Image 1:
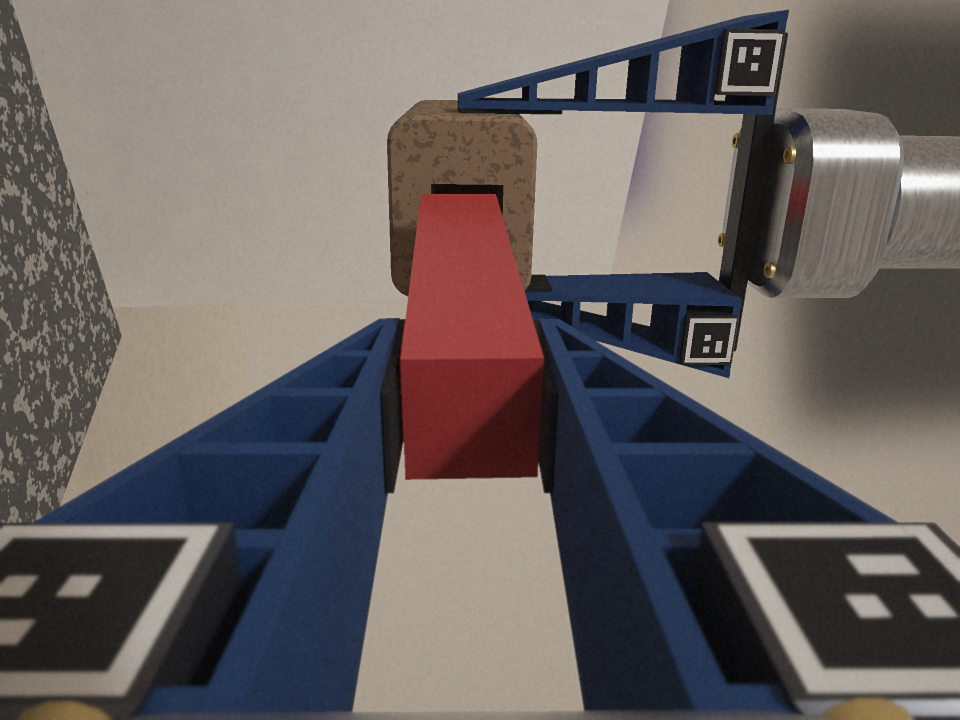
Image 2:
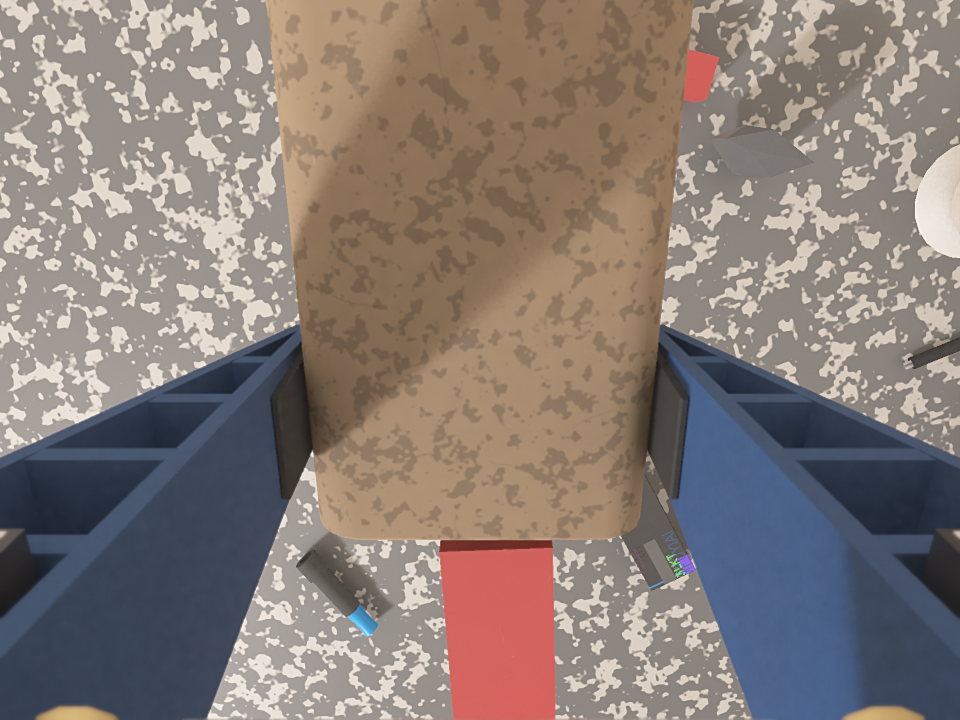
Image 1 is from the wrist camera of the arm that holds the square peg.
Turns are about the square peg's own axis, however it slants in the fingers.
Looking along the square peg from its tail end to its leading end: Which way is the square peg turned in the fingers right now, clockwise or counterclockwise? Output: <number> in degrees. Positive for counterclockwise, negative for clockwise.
0
